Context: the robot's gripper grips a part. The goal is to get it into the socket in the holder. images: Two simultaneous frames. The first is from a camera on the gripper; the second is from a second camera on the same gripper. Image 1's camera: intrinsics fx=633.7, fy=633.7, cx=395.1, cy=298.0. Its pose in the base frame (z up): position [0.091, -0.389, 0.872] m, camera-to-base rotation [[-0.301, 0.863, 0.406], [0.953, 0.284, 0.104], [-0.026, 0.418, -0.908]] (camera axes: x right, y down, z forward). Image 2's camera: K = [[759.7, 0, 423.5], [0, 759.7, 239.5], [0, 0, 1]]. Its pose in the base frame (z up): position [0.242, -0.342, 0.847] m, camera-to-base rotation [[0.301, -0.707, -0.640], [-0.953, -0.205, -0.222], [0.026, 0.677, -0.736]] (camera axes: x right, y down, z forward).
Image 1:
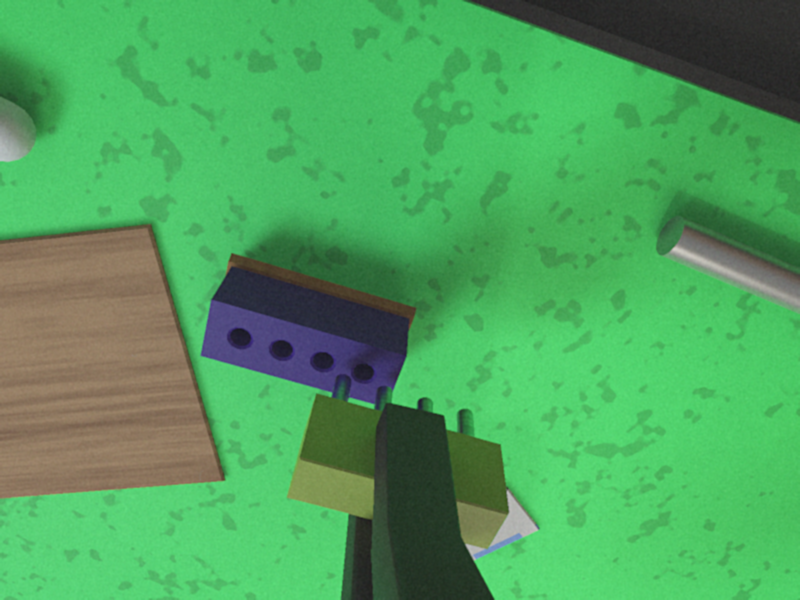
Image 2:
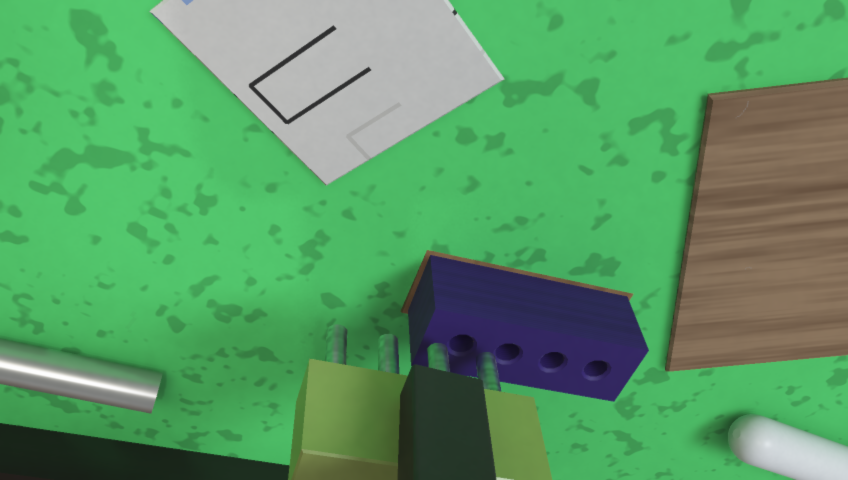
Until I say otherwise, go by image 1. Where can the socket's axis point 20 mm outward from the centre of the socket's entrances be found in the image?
(279, 427)
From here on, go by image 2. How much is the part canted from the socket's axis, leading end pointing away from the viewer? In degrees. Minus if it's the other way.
0.3
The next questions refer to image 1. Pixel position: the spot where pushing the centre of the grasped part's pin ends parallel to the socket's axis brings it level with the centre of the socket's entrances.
(405, 388)
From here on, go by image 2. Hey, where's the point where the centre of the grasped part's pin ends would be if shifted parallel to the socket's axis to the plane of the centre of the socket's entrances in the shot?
(412, 332)
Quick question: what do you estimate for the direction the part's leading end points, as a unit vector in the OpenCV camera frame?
[-0.06, -0.60, 0.80]
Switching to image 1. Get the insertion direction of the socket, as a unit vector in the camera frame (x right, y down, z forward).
[0.05, -0.50, 0.87]
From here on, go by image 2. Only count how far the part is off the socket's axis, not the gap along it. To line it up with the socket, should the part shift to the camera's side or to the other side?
the other side
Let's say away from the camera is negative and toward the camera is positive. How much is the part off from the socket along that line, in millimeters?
+9.5 mm
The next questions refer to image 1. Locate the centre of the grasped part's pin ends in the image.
(404, 397)
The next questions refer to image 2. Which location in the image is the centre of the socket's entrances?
(530, 358)
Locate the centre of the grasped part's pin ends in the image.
(412, 345)
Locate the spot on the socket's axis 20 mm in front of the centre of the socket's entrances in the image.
(553, 460)
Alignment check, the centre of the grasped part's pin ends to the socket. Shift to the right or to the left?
Right
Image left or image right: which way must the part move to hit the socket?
Image right
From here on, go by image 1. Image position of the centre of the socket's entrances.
(302, 356)
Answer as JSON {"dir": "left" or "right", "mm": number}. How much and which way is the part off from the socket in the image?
{"dir": "right", "mm": 20.3}
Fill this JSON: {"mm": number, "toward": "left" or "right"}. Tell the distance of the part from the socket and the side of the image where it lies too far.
{"mm": 20.3, "toward": "right"}
